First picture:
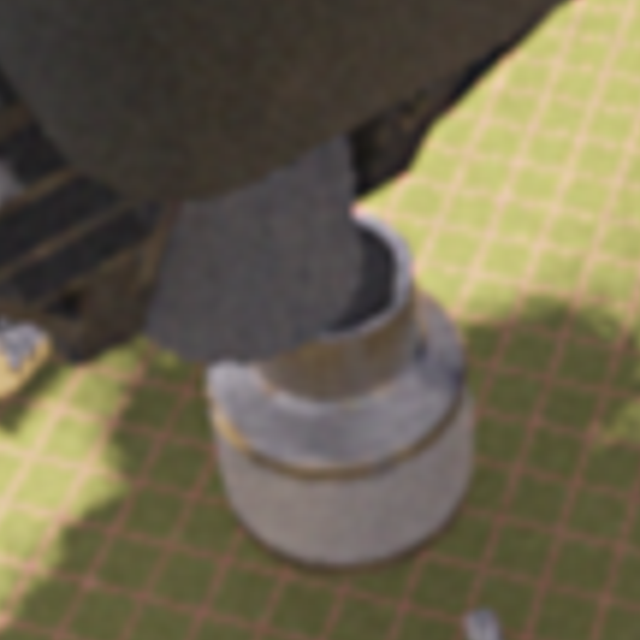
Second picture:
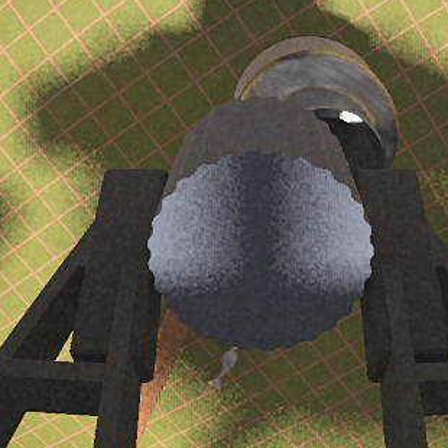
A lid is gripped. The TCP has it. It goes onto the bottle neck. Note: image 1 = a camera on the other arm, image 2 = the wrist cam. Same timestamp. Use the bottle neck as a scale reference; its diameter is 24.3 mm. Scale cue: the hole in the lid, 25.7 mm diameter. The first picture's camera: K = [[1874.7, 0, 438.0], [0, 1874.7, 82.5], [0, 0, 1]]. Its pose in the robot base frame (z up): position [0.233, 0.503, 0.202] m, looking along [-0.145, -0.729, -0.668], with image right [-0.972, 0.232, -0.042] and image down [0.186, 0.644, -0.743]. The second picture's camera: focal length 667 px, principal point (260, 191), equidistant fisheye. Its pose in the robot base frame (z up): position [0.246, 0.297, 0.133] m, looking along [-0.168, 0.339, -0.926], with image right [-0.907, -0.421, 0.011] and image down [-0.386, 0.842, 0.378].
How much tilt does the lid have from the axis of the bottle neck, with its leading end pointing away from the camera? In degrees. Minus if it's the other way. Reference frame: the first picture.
0

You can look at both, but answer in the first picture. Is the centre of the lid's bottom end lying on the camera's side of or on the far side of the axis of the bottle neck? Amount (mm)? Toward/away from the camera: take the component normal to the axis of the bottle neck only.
5.5 mm to the camera's side

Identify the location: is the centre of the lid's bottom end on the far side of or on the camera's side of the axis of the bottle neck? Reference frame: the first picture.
Camera's side
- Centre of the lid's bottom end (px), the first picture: (242, 272)
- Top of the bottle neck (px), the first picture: (325, 269)
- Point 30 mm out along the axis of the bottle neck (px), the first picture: (305, 106)
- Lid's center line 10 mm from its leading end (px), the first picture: (232, 219)
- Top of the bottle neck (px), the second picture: (324, 167)
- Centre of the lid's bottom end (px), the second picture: (260, 180)
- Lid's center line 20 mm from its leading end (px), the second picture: (260, 227)
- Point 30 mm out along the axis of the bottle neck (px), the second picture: (344, 237)
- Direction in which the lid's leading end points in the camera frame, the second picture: [0.00, -0.37, 0.93]
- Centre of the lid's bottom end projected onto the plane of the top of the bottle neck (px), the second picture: (260, 165)
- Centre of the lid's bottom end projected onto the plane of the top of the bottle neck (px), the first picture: (248, 311)

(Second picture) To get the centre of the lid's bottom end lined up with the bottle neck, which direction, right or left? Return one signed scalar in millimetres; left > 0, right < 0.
-12.0

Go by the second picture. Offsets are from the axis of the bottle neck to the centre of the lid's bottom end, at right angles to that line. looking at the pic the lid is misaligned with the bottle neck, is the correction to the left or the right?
to the right
